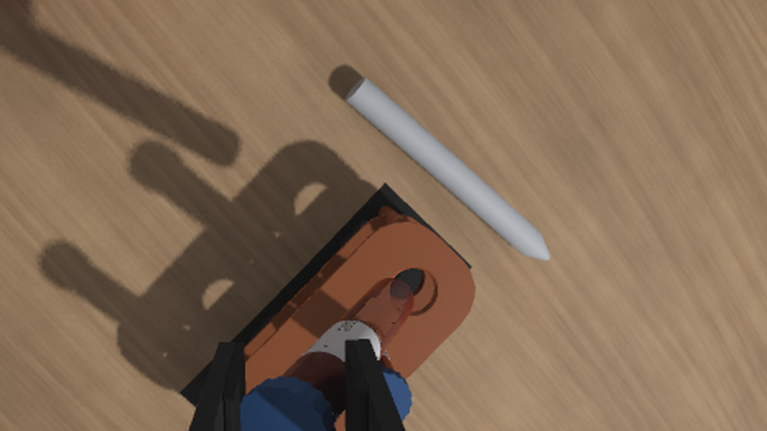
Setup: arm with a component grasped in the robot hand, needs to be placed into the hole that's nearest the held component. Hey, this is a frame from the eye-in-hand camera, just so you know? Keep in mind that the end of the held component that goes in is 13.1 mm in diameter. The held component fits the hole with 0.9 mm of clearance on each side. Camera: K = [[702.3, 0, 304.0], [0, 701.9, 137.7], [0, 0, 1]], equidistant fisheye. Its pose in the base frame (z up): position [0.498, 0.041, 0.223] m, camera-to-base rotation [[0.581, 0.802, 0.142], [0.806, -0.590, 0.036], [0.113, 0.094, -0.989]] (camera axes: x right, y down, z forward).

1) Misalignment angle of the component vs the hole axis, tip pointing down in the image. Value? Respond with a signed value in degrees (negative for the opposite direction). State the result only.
-1
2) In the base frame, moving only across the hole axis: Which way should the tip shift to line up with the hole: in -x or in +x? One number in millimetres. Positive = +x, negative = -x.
+8.6
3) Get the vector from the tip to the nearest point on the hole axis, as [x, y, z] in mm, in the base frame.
[8.6, 6.3, 1.2]
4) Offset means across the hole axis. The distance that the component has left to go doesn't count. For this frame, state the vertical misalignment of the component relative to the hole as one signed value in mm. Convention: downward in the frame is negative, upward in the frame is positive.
+3.3 mm
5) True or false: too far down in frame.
False
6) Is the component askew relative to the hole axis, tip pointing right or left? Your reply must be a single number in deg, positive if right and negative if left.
+20
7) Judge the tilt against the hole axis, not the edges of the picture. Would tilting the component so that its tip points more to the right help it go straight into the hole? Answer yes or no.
no
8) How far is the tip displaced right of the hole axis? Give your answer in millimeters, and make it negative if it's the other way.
-10.3
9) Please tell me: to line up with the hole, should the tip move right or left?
Right
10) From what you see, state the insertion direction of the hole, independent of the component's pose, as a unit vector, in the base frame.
[0.13, 0.02, -0.99]
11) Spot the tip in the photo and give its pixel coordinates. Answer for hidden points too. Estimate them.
(392, 299)
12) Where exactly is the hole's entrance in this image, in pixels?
(412, 291)
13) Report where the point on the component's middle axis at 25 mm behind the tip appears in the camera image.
(371, 324)
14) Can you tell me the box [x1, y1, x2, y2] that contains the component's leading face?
[371, 279, 412, 319]
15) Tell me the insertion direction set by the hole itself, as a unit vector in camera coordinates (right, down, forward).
[-0.02, -0.01, 1.00]
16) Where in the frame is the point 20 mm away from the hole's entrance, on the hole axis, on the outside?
(424, 306)
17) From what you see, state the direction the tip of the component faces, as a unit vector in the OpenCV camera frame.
[0.32, -0.02, 0.95]
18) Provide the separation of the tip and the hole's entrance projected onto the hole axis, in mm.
24.1
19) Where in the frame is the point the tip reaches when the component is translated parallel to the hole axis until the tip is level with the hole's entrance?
(381, 281)
